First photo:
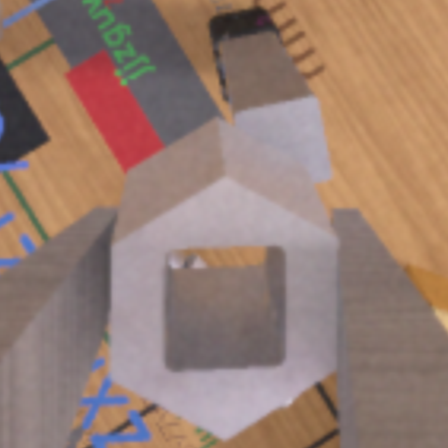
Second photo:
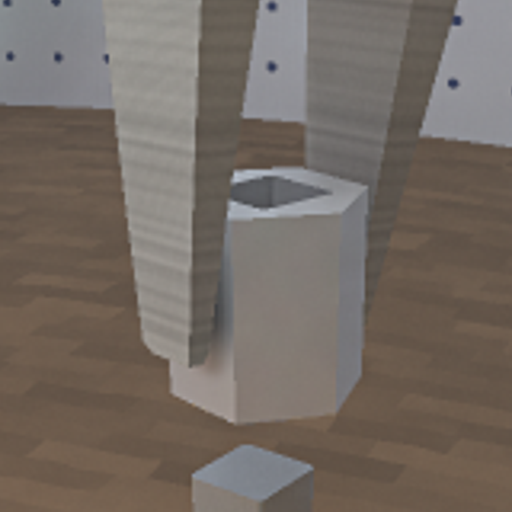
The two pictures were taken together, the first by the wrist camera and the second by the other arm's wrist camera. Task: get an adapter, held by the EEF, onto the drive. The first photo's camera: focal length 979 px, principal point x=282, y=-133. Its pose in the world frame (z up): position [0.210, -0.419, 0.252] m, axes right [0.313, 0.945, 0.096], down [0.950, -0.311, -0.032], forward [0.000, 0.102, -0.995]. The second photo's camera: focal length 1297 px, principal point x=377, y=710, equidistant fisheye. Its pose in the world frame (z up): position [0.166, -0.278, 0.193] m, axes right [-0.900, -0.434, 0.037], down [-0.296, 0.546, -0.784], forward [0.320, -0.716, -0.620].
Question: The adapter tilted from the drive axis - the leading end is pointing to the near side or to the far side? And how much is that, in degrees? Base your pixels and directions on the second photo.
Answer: 0 deg

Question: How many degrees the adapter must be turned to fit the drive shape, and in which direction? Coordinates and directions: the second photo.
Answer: 11° counterclockwise

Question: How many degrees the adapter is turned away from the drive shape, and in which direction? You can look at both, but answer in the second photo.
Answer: 11° clockwise

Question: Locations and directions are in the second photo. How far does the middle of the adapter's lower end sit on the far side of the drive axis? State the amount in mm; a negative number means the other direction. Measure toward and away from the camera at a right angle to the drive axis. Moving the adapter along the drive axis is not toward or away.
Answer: 12.4

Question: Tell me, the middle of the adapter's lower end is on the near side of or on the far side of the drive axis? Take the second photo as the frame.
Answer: Far side

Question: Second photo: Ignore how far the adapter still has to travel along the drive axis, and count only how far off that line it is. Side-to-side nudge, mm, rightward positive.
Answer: -2.2 mm

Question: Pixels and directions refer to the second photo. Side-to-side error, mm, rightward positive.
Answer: 2.2 mm

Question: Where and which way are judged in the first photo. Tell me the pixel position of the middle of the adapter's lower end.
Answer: x=217, y=219

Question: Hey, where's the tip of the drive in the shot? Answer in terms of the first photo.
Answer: x=283, y=146

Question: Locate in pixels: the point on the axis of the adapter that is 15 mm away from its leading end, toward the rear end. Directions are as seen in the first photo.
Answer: x=220, y=258

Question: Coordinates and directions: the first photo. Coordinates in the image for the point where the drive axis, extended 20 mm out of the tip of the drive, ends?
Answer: x=298, y=186

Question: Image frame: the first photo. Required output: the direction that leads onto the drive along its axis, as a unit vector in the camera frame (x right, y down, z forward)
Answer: [-0.10, 0.03, 0.99]

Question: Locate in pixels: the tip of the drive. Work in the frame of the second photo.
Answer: x=252, y=471

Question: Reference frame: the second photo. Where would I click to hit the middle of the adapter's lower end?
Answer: x=267, y=385

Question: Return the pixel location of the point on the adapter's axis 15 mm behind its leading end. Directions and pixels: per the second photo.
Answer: x=267, y=289

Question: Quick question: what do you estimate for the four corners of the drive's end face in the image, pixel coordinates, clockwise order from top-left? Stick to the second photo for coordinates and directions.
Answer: x=188, y=476, x=245, y=443, x=315, y=466, x=260, y=502

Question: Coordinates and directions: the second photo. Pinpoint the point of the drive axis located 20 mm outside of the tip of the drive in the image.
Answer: x=251, y=339

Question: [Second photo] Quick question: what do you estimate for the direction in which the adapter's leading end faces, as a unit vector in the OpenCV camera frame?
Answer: [-0.04, 0.78, 0.62]

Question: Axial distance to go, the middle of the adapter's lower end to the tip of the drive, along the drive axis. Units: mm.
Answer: 7.6 mm

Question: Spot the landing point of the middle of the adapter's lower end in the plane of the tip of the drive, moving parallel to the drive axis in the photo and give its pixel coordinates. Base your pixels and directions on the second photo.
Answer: x=267, y=432

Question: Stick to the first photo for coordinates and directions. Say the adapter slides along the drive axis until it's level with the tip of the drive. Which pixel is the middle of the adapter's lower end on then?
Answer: x=215, y=202

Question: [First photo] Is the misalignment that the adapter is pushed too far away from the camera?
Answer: Yes

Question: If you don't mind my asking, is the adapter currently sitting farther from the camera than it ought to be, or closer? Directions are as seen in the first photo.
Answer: farther
